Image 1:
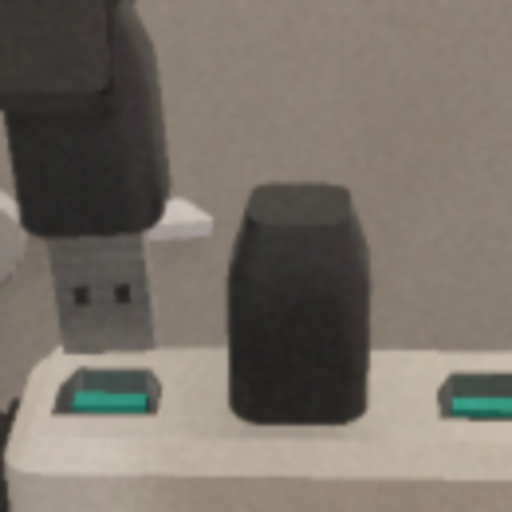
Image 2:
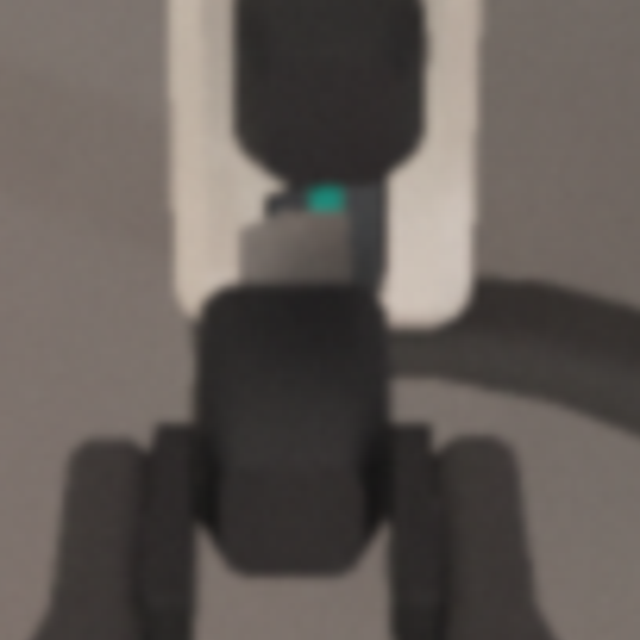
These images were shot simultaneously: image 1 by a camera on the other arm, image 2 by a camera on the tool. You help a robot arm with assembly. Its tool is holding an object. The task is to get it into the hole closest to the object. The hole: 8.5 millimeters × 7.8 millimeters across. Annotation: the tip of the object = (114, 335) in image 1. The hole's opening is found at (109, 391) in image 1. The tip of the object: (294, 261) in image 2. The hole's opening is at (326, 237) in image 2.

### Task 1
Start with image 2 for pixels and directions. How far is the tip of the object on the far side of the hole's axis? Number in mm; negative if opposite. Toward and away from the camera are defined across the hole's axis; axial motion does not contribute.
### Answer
-0.5

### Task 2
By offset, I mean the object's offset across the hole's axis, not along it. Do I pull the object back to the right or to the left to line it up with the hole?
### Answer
right

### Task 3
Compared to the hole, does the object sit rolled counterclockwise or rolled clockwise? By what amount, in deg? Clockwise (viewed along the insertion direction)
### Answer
0.0 deg

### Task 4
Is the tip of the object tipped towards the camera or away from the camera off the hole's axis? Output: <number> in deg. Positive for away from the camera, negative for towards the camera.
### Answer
-4.0

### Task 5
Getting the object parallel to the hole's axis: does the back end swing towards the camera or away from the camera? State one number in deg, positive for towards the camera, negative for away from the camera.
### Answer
4.0
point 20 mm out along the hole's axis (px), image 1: (97, 180)
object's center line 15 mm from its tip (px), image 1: (93, 176)
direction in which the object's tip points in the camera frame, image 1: [0.07, 0.87, 0.50]
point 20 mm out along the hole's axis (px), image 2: (330, 378)
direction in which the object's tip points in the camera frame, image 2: [0.04, -0.57, 0.82]
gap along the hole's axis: 4.4 mm
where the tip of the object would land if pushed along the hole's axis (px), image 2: (294, 232)
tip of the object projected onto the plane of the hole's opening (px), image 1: (117, 379)
